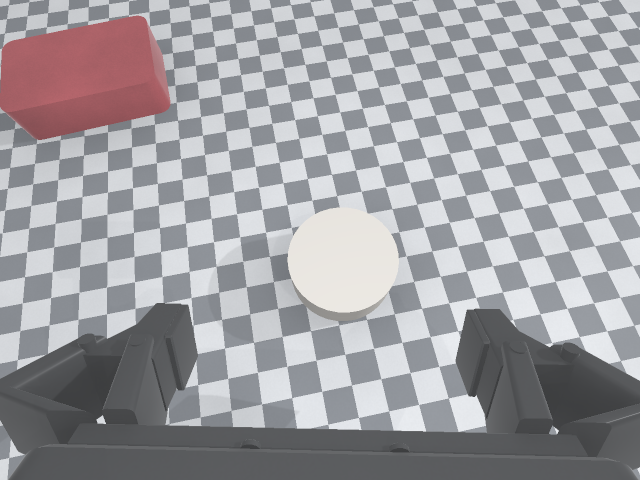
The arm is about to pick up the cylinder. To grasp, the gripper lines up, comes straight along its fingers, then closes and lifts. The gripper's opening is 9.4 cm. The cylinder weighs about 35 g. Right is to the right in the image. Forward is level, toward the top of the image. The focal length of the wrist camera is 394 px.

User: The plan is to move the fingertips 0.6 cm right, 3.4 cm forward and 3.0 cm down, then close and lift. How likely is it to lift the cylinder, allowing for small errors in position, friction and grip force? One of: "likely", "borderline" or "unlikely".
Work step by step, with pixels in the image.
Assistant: Open fingertips: [235, 265] and [442, 268]
Their height above the table: 1.5 cm
Way in: clear.
The fingers overlap it by 2.0 cm from their tips.
Width at the pads: 4.8 cm
Once gripped, the pads press on it head-on.
Weight: about 35 g
Center of mass: [342, 264]
The pads can hold that.
Answer: likely

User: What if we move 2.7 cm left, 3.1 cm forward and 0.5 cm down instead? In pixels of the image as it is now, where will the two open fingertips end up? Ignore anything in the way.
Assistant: [138, 252] and [375, 256]

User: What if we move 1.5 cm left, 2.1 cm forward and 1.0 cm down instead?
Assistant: [170, 282] and [406, 286]

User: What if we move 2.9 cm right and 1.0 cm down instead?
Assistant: [277, 334] and [527, 339]

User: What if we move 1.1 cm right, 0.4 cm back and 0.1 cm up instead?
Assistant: [223, 340] and [494, 345]

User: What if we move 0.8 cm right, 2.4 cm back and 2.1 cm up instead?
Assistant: [188, 406] and [526, 414]

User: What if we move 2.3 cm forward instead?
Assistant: [201, 269] and [452, 273]
